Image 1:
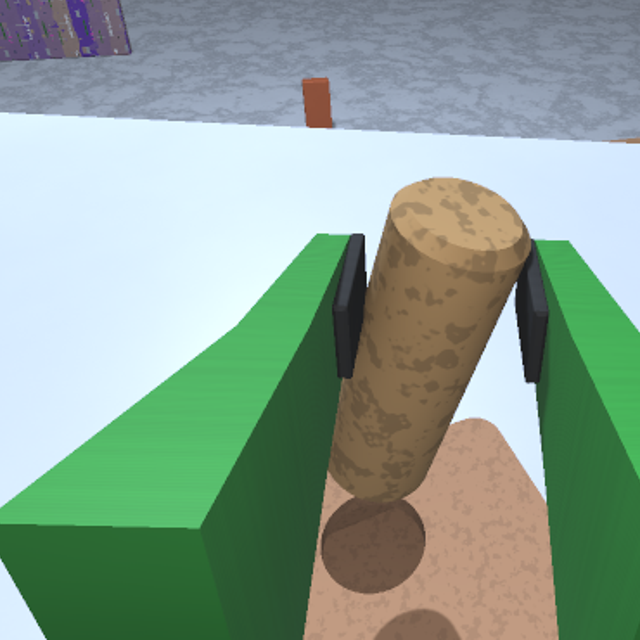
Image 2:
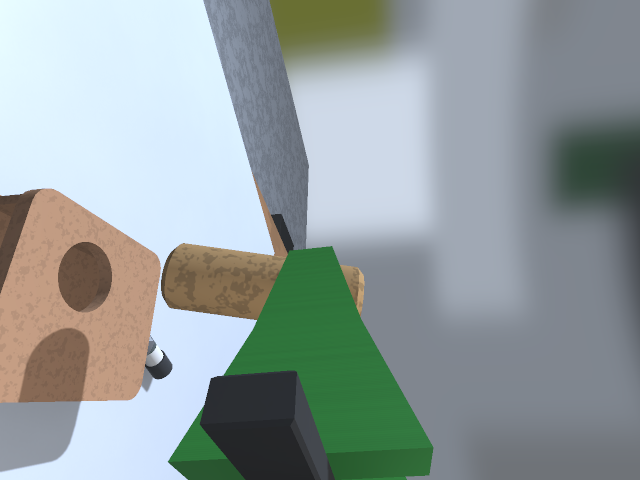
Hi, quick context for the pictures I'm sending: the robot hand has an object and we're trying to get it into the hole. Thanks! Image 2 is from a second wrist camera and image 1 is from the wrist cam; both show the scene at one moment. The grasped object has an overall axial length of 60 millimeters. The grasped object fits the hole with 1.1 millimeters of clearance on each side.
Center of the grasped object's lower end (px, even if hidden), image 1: (375, 456)
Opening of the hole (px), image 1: (373, 539)
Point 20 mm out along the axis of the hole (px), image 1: (370, 484)
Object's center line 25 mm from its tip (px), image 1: (406, 373)
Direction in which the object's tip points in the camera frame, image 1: [-0.28, 0.78, 0.56]
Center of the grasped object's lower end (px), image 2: (172, 274)
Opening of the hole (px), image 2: (87, 276)
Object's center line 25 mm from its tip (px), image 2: (250, 285)
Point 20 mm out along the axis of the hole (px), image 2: (144, 273)
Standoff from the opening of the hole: 29.3 mm
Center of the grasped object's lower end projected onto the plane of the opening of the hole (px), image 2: (89, 279)
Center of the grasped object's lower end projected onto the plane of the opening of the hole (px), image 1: (379, 540)
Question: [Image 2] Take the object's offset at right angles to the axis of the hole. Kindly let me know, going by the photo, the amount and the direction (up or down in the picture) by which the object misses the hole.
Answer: Down, 1.0 mm
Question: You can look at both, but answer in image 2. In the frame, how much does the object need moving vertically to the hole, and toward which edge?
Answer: 1.0 mm, toward the top edge
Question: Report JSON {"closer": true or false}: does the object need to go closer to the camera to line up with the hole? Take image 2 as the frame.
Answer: {"closer": true}
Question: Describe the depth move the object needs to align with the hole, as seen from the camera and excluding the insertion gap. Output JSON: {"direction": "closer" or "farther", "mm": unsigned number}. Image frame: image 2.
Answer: {"direction": "closer", "mm": 0.8}
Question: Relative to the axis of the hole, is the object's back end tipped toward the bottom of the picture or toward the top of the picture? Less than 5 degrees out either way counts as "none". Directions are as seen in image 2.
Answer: Down
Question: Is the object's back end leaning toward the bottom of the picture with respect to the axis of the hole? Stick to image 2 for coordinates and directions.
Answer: Yes
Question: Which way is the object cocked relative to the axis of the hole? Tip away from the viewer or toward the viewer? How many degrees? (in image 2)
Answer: 8 degrees toward
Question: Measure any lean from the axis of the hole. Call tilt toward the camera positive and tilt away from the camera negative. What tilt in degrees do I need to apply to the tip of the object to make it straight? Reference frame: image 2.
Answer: -8°
